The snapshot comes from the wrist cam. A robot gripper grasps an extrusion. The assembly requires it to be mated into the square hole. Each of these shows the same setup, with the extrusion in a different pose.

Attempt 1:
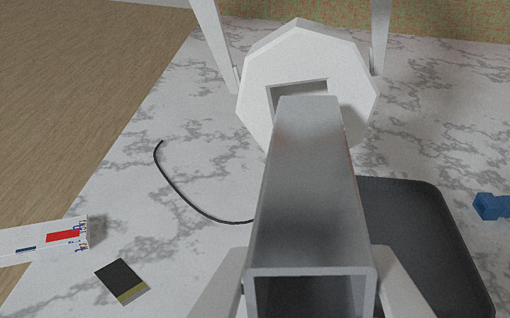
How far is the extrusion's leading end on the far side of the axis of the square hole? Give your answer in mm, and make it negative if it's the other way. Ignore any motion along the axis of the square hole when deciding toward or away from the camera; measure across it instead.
-1.1
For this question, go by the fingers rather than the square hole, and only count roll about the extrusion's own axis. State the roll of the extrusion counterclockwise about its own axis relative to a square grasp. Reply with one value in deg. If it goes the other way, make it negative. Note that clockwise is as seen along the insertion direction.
0
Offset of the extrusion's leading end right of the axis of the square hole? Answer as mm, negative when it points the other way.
3.5
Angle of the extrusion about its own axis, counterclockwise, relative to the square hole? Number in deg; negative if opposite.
-7
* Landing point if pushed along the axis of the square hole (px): (308, 110)
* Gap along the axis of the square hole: 18.7 mm

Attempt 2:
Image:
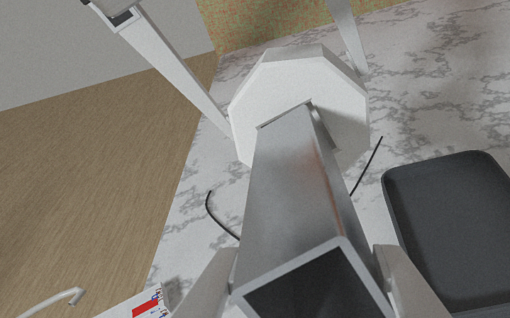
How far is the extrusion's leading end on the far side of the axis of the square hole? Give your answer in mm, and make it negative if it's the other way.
-3.2
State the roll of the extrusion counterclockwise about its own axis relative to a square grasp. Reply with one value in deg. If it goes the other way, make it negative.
29
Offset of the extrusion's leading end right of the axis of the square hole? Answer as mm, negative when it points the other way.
-2.3
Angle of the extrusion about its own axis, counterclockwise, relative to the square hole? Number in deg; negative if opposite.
1
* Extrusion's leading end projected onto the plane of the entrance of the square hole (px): (295, 133)
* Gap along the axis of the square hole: 9.6 mm

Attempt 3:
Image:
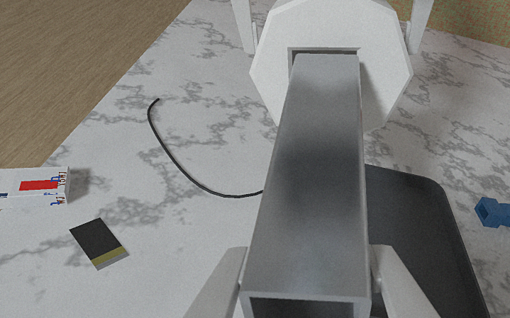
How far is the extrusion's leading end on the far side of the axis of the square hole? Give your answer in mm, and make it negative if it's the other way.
-2.0
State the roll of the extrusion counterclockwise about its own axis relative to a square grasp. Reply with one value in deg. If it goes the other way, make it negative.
1
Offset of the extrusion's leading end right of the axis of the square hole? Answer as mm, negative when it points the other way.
1.2
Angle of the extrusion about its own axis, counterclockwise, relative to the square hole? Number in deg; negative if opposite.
0
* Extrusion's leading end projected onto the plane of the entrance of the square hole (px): (326, 79)
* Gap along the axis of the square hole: 5.4 mm

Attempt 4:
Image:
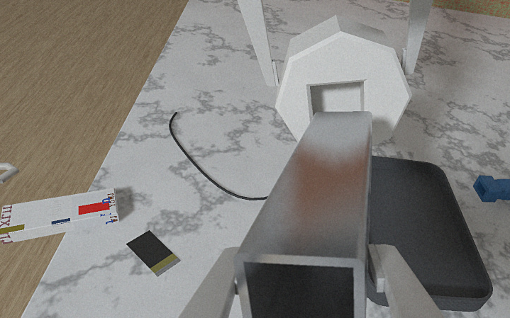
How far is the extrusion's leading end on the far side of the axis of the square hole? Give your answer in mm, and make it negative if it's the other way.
-0.1
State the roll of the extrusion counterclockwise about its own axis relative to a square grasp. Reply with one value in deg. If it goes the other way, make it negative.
3
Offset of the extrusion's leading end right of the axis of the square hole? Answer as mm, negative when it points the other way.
0.1
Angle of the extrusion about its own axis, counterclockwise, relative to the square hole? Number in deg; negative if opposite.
-1
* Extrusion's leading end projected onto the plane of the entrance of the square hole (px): (338, 109)
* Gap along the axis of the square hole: 34.3 mm

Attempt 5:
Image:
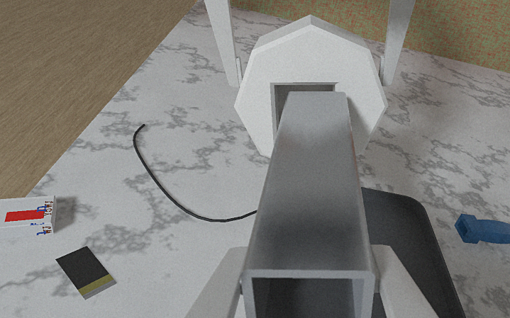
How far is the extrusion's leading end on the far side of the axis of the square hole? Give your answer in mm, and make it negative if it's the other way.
-0.2
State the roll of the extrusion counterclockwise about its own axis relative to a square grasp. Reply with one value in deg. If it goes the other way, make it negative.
0
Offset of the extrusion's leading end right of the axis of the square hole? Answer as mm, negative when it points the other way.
6.0
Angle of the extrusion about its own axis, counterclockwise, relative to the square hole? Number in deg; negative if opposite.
0
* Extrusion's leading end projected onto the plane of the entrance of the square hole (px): (316, 114)
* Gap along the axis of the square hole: 7.0 mm

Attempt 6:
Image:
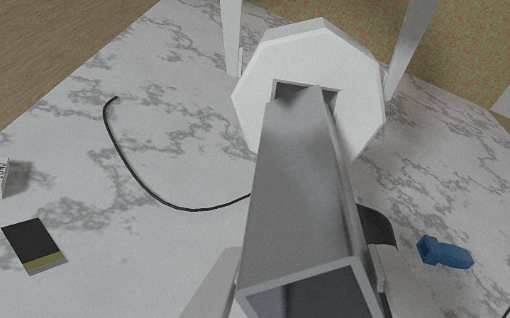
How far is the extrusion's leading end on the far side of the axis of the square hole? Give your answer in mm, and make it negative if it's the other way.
0.5
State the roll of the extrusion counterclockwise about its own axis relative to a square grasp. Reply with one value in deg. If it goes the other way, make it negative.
19
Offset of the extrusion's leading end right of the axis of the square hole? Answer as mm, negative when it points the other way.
-0.3
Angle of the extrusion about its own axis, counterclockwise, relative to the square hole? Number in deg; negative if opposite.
30
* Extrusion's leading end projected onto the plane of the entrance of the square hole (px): (302, 117)
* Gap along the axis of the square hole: 2.4 mm

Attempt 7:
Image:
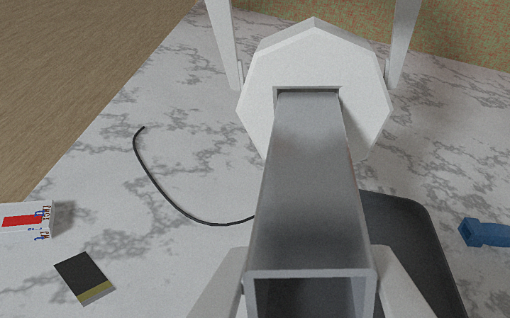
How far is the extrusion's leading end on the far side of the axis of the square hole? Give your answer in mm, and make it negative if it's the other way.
0.0
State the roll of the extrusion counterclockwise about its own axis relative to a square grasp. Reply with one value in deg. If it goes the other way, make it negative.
0
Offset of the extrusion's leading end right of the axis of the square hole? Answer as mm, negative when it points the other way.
0.0
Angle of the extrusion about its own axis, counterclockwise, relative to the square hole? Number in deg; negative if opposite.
0
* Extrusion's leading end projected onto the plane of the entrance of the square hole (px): (308, 119)
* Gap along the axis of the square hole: 1.3 mm

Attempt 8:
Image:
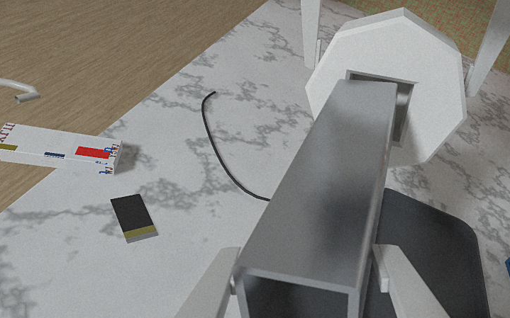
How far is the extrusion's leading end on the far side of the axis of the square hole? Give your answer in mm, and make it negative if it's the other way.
-0.2
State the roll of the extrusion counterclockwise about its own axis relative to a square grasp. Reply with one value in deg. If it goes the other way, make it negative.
1
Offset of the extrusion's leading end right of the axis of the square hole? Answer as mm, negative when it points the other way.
-4.8
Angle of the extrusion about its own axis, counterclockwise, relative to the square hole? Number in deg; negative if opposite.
7
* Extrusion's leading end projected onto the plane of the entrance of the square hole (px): (366, 107)
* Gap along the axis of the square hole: 2.4 mm
